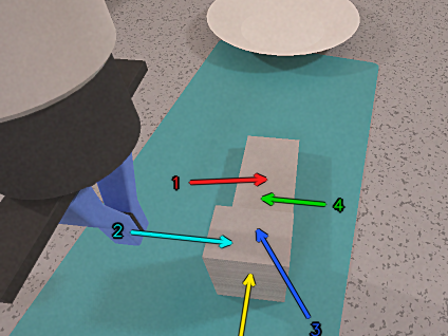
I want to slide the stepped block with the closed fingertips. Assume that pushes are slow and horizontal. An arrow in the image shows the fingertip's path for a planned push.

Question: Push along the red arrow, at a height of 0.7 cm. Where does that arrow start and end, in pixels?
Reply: From [191, 182] to [264, 179]

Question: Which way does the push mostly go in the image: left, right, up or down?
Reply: right

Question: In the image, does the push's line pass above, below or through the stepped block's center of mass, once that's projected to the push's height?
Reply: Above it

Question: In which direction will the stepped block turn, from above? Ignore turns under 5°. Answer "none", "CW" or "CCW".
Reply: CW
